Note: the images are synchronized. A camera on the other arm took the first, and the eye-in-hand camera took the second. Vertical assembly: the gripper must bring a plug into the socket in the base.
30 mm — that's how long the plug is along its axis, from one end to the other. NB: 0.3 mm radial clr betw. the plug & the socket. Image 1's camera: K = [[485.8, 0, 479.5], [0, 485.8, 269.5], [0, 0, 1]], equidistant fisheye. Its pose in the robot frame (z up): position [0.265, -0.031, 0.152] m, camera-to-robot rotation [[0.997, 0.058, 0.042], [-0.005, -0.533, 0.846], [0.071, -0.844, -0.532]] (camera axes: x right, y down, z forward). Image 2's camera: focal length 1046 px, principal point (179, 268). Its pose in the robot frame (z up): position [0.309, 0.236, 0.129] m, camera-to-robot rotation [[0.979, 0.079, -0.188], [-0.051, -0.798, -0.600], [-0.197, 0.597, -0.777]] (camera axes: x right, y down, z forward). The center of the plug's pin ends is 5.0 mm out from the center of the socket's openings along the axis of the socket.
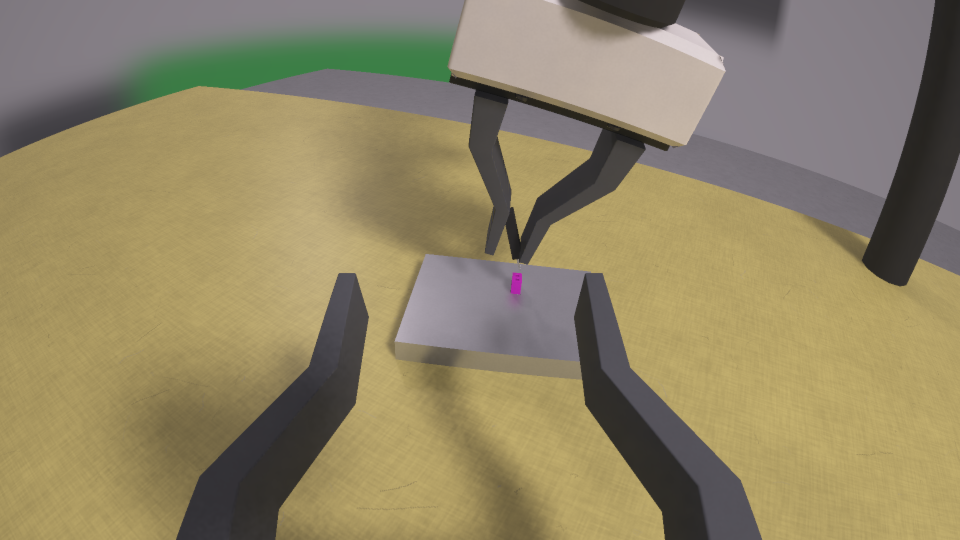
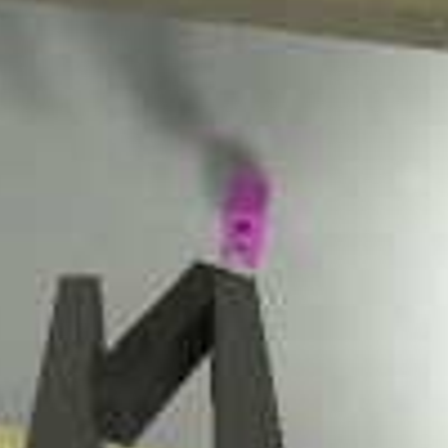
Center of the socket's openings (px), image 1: (517, 277)
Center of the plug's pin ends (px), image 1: (519, 268)
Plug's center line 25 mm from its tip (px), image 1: (510, 220)
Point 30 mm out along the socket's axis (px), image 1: (524, 221)
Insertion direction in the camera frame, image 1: [-0.07, 0.84, 0.53]
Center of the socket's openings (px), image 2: (240, 239)
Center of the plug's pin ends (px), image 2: (239, 264)
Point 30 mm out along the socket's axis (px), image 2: (193, 415)
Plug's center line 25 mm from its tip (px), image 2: (133, 384)
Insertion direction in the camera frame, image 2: [0.20, -0.60, 0.78]
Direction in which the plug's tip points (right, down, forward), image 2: [0.46, -0.47, 0.75]
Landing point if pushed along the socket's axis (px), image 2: (246, 240)
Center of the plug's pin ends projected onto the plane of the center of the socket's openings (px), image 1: (518, 277)
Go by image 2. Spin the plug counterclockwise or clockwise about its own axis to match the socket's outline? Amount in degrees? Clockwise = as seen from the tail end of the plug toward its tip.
Can't tell exactly from this view: somewhere between 27° clockwise and 8° counterclockwise. A closer look or another angle would help.
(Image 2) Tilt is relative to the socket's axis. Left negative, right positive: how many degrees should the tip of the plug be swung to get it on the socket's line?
-17°
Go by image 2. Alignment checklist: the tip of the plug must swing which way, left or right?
left
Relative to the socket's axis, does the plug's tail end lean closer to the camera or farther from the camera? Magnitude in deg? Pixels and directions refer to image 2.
Closer, 2°
